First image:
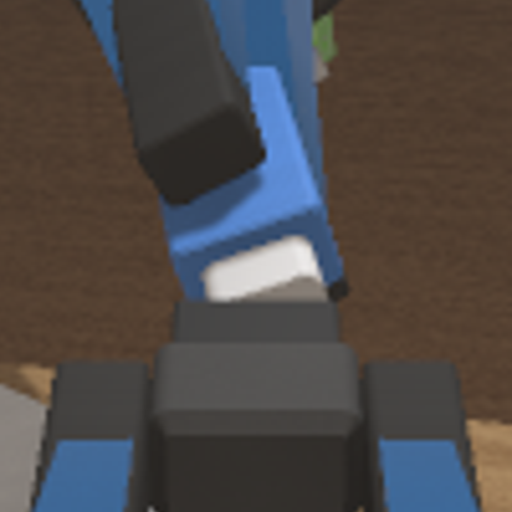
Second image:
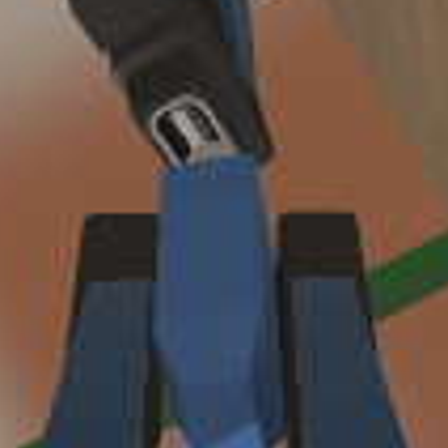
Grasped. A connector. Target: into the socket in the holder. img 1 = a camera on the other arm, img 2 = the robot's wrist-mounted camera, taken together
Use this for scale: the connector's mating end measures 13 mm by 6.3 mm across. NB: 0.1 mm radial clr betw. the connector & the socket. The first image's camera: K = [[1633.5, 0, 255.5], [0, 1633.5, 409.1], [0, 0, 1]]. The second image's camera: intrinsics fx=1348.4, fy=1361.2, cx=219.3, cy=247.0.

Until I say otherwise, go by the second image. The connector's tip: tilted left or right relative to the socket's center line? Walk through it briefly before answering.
Tip at (219, 183)
30 mm back along its center line: (221, 328)
If it were straight, that would be at (261, 344)
The difference has a component of 35.1 px left
At about 8.8 px/mm, that's 35.1 / 8.8 = 4.0 mm
Its tail end leans asin(4.0 / 30) = 8° that way, so its tip points right
So: right
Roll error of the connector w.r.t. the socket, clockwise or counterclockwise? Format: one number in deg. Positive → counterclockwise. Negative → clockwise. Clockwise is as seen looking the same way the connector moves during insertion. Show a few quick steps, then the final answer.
Across its tip, its midline runs from (195, 187) to (243, 180)
Matched to the socket, that would run from (198, 193) to (240, 174)
So it's rolled about 18° clockwise
So: -18
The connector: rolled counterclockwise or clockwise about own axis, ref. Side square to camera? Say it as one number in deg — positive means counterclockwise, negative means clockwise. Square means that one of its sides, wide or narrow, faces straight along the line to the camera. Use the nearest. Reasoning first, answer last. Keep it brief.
Across its tip, its midline runs from (195, 187) to (243, 180)
Square to the camera, that would run from (195, 184) to (243, 183)
So it's rolled about 10° counterclockwise
So: 10
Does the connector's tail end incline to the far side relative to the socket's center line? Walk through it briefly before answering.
If it were straight, the connector would be seen about 39° from end-on
It's seen about 33° from end-on
Its tail end leans 39 - 33 = 6° to the near side, so its tip points to the far side
So: no
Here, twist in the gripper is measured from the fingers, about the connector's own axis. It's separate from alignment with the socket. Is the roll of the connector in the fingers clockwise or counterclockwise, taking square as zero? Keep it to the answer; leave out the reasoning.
counterclockwise
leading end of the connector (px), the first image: (269, 309)
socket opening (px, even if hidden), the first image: (256, 341)
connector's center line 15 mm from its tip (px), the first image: (250, 233)
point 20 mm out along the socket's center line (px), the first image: (256, 247)
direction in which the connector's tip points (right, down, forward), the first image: [0.15, 0.65, -0.75]
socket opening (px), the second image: (195, 142)
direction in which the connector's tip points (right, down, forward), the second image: [-0.01, -0.58, 0.82]
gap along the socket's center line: 8.5 mm
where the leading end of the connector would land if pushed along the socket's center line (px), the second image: (209, 145)
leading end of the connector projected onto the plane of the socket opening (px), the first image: (270, 351)
